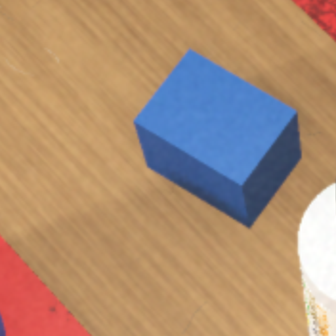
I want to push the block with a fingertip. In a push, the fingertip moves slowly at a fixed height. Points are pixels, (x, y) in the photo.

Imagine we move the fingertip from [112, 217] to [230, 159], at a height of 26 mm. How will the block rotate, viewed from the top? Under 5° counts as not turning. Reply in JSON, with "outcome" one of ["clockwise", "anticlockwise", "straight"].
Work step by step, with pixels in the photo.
In the photo, it goes mostly right.
The center of mass is at [220, 139].
The push's line passes below the center of mass.
Pushing right, below the center of mass, turns it counterclockwise.
Answer: {"outcome": "anticlockwise"}
